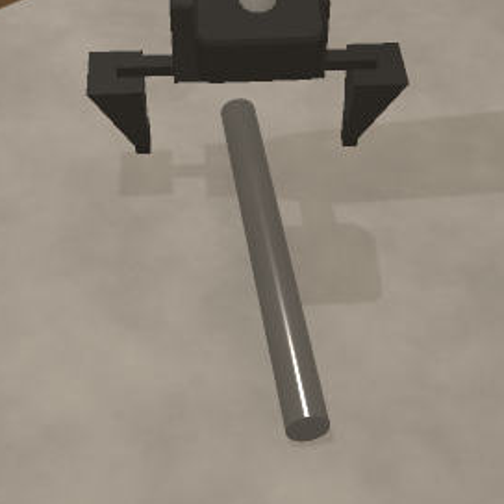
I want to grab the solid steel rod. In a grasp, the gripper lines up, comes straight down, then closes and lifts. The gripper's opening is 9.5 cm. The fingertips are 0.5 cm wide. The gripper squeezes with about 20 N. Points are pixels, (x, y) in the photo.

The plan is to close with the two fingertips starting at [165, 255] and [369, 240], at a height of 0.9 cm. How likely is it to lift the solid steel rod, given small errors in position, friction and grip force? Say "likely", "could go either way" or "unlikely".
could go either way
